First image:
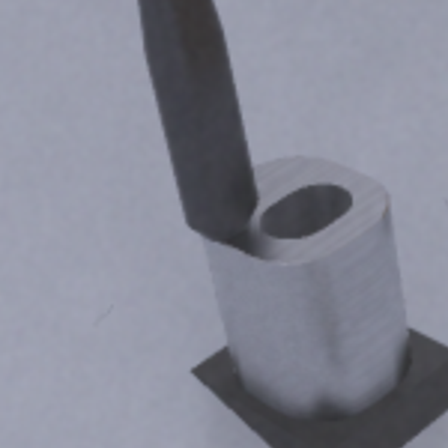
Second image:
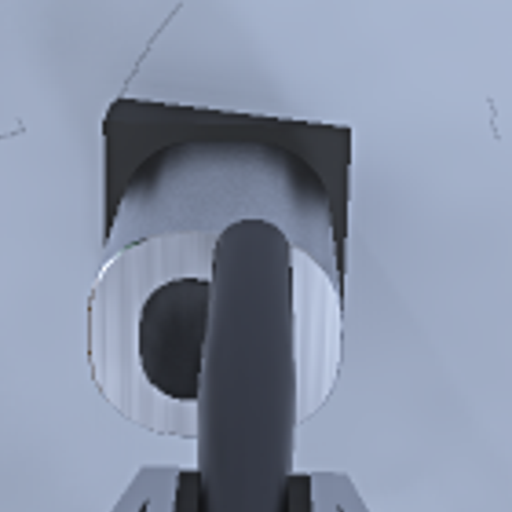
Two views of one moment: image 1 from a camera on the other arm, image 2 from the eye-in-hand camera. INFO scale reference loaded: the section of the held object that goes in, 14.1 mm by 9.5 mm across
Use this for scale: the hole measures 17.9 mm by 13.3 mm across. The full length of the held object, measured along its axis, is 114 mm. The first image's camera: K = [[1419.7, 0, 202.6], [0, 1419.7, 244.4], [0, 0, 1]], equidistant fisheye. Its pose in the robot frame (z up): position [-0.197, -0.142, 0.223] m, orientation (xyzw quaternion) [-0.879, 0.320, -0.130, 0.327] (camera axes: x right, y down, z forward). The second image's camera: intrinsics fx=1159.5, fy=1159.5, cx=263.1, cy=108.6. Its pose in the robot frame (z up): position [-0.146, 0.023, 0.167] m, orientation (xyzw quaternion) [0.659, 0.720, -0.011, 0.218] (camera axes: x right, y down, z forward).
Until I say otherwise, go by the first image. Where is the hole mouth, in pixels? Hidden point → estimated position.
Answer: (306, 210)

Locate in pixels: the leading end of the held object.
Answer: (226, 228)

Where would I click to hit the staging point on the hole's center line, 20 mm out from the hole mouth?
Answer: (287, 112)

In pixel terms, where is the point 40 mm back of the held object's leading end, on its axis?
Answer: (180, 25)

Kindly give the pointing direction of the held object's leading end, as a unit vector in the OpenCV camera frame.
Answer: [0.19, 0.81, 0.55]

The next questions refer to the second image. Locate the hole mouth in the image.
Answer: (190, 340)

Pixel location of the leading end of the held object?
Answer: (252, 258)

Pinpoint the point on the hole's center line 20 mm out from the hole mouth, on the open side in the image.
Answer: (179, 426)

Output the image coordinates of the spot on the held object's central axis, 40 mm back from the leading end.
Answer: (245, 436)

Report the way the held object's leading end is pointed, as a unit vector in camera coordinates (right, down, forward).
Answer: [0.01, -0.30, 0.96]

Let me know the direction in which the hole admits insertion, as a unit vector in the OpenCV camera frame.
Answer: [0.01, -0.30, 0.96]

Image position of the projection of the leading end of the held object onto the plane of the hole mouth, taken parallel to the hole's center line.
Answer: (252, 257)

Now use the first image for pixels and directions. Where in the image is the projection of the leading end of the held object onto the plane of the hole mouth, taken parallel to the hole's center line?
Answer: (226, 229)

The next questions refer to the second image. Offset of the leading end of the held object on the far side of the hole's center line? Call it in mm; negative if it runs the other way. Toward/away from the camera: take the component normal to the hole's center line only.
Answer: -12.5

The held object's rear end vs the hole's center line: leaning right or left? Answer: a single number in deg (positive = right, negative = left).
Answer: 0

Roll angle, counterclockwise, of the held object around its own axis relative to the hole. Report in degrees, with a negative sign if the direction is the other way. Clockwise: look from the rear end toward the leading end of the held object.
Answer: -1

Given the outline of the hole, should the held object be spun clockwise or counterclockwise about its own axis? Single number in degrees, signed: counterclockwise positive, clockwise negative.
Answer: 1

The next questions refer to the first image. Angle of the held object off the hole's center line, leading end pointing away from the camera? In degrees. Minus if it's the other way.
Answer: 0

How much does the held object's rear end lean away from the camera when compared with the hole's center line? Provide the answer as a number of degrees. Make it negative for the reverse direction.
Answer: 0

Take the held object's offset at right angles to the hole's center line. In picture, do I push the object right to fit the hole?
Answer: Yes

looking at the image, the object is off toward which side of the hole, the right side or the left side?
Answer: the left side
